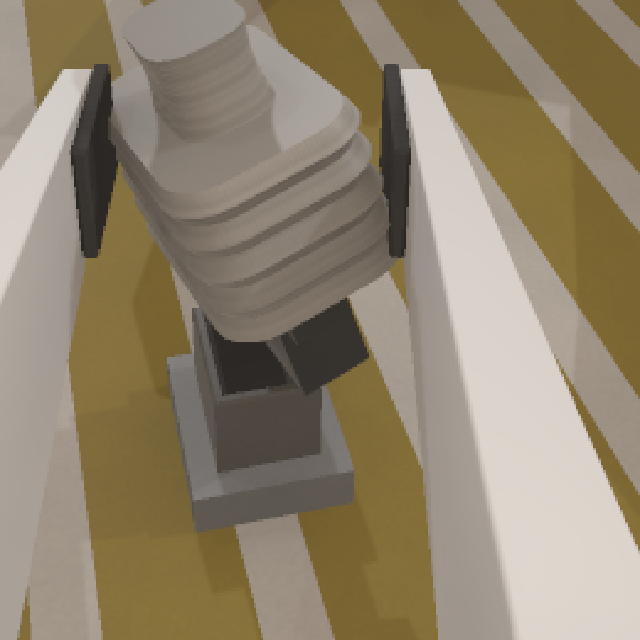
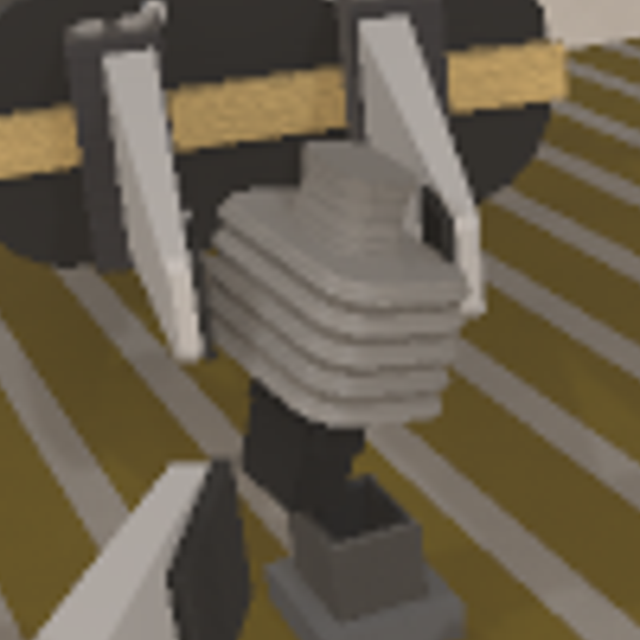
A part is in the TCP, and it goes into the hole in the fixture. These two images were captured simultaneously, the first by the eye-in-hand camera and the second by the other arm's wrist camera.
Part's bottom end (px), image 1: (315, 349)
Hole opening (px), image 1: (254, 344)
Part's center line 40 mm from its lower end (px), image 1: (210, 91)
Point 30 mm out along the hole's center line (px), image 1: (249, 158)
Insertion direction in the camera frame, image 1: [0.00, 0.86, 0.51]
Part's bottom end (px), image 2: (290, 488)
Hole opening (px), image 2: (350, 508)
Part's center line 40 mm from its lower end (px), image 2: (346, 227)
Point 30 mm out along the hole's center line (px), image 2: (326, 313)
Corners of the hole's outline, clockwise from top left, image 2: (302, 497), (363, 480), (401, 519), (337, 538)
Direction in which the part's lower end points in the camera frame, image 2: [-0.27, 0.89, 0.38]
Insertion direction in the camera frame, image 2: [0.03, 0.89, 0.45]
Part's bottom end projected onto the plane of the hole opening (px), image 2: (292, 505)
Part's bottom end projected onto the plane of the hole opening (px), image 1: (314, 366)

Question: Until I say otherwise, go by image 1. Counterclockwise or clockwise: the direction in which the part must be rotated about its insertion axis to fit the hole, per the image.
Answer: clockwise

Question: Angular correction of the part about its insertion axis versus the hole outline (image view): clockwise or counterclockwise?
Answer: clockwise

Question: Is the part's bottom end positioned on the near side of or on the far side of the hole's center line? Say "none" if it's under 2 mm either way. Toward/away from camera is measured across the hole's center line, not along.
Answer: Near side

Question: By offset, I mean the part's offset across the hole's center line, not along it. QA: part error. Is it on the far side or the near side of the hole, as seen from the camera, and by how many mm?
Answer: Near side, 3.9 mm

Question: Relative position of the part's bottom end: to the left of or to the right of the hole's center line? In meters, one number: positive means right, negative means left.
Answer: 0.0079

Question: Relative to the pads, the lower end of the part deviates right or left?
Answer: Right

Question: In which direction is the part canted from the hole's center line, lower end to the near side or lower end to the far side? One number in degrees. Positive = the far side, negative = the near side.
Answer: -2

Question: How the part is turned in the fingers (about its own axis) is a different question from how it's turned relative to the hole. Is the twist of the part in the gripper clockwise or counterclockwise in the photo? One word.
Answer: counterclockwise

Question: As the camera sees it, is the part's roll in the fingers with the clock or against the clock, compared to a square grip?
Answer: against the clock

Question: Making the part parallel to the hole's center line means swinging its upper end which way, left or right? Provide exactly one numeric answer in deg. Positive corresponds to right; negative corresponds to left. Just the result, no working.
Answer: 18
